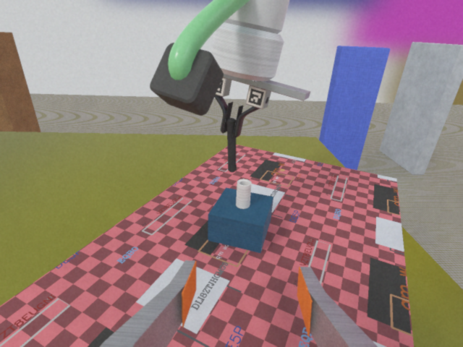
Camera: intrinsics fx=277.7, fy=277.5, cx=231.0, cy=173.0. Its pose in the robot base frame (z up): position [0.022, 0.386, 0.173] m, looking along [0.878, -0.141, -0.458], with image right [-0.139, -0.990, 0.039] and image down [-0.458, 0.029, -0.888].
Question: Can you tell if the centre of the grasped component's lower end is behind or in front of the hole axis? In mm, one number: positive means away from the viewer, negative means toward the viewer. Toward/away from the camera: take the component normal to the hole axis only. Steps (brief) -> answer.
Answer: Tip at [232, 171], hole at [244, 182]
Gap along the axis ≈ 9.3 mm
Pushed straight in, it lands at [231, 178]
Its miss has a component of 2.8 px away from the viewer
Scale that way ≈ 0.46 px/mm
Offset = 2.8 / 0.46 = 6.1 mm
So: 6.1
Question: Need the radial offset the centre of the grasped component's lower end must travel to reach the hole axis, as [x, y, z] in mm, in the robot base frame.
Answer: [-8.5, -11.9, 0.0]
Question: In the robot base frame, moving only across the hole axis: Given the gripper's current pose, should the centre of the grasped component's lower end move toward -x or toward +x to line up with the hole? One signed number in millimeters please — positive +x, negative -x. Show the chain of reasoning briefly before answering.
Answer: Move to the right ≈ 13.3 mm, along [-0.19, -0.98, 0.00]
Move away from the viewer ≈ -6.2 mm, along [0.98, -0.19, 0.00]
x: 13.3 × -0.19 + -6.2 × 0.98 = -8.6 mm
So: -8.6
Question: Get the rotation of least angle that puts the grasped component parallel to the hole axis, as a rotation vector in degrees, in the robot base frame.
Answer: [3, 1, 0]
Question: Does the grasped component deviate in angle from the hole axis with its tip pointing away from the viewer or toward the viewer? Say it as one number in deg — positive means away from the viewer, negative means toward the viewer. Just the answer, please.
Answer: 1
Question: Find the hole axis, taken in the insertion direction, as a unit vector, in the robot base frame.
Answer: [0.00, 0.00, -1.00]
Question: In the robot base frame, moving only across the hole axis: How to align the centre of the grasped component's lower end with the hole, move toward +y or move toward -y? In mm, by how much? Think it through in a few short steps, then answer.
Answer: Move to the right ≈ 13.3 mm, along [-0.19, -0.98, 0.00]
Move away from the viewer ≈ -6.2 mm, along [0.98, -0.19, 0.00]
y: 13.3 × -0.98 + -6.2 × -0.19 = -11.9 mm
So: 11.9 mm -y
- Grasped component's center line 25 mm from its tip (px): [231, 149]
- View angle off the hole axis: 61°
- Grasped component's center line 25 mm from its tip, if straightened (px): [233, 148]
